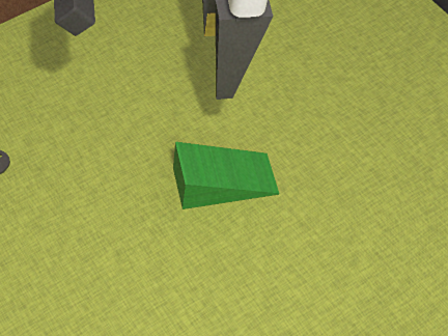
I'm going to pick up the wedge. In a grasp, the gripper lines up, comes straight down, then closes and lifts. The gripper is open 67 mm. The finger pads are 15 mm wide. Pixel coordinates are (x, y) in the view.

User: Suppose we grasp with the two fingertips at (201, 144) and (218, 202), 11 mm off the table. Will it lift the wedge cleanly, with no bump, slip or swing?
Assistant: Yes
